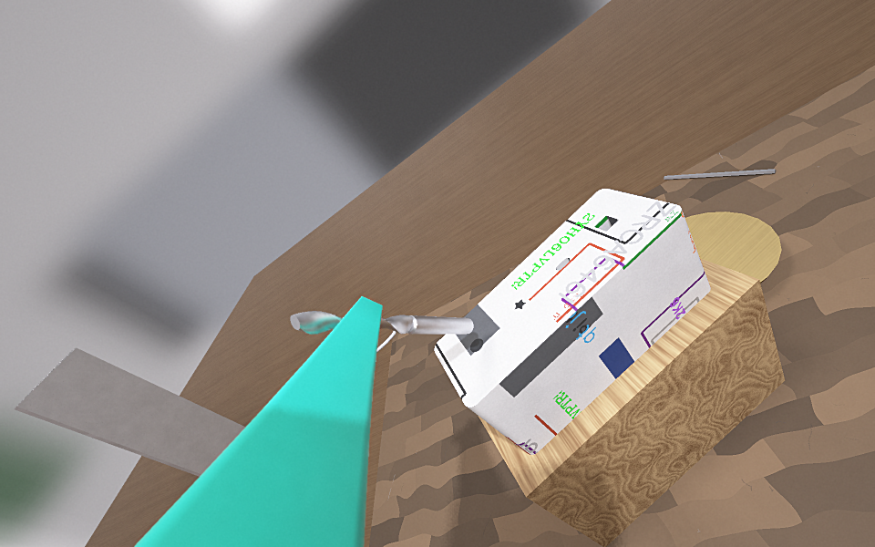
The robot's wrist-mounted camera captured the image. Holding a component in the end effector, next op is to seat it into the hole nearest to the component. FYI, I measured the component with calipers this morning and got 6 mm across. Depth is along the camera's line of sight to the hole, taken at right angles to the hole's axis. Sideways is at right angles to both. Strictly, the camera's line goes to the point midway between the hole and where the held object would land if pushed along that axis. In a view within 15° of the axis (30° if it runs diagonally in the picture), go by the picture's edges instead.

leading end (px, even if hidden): x=468, y=325
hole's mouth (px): x=476, y=345
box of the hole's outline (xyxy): [470, 338, 483, 352]
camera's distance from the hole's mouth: 14.7 cm
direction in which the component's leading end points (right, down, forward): [0.67, 0.13, 0.73]
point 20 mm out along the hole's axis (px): x=447, y=317

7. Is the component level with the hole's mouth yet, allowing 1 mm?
no
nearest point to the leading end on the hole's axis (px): x=460, y=330
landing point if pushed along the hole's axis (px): x=484, y=341

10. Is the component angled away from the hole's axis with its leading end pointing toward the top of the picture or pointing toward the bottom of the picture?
up

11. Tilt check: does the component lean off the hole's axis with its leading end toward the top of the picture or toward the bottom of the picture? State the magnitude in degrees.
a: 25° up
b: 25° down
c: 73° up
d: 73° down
a

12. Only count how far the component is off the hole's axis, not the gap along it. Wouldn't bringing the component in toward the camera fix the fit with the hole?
No

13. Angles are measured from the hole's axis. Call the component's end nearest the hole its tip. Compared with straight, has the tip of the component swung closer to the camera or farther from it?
farther

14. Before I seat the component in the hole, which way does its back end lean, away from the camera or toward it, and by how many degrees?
Toward the camera, by 21 degrees.

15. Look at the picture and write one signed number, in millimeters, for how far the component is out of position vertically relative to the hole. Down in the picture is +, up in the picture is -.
-3 mm
